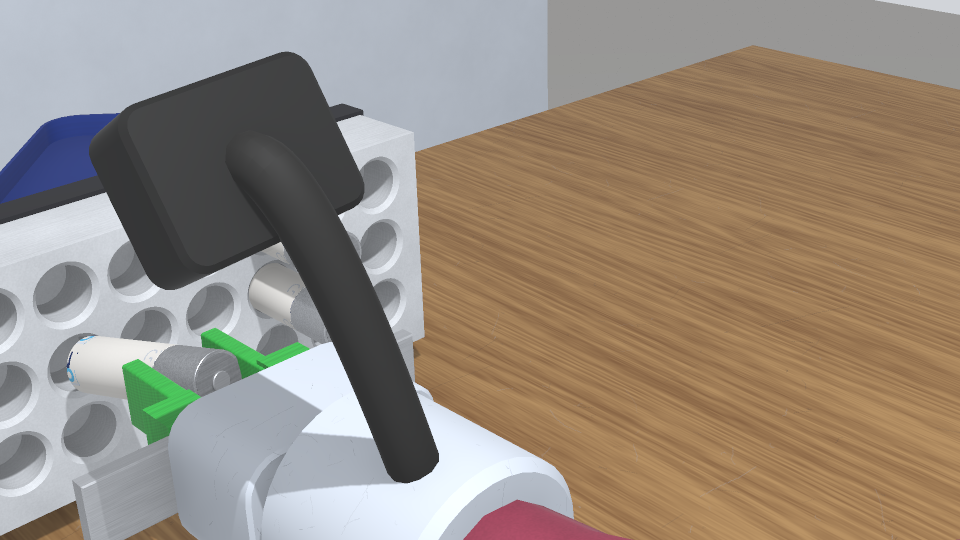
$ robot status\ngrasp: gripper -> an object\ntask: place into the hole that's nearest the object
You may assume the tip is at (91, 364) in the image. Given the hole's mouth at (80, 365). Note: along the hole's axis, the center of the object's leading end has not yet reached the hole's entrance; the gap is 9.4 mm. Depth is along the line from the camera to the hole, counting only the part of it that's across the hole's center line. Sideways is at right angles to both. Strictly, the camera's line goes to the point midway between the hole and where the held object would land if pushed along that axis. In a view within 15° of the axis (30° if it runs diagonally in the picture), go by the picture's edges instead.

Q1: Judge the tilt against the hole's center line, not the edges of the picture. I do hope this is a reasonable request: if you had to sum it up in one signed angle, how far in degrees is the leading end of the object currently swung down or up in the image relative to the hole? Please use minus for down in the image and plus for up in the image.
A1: -16°
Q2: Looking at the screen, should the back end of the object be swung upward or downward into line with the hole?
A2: downward
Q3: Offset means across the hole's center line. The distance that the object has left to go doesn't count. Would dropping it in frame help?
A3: Yes
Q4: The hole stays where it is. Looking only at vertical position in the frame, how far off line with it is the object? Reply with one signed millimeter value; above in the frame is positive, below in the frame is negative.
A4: +2.7 mm
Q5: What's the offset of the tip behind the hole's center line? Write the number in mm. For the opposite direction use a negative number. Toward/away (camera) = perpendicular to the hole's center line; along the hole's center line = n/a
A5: -3.4
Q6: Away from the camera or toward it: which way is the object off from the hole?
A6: toward
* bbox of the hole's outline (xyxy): [52, 338, 107, 393]
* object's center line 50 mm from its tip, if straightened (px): (164, 414)
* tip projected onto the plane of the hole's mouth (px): (78, 355)
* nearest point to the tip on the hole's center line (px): (92, 374)
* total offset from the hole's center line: 4.3 mm
